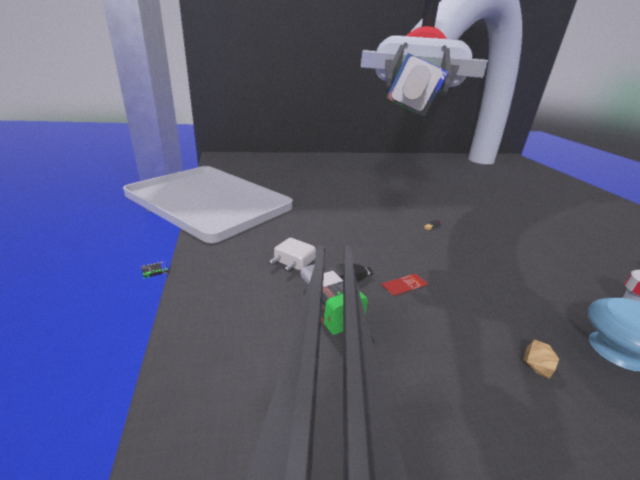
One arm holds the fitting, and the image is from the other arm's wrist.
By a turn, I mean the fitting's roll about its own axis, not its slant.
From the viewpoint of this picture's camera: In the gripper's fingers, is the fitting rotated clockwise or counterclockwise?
Clockwise
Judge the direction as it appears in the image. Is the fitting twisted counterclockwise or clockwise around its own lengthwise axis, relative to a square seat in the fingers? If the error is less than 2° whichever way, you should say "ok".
Clockwise
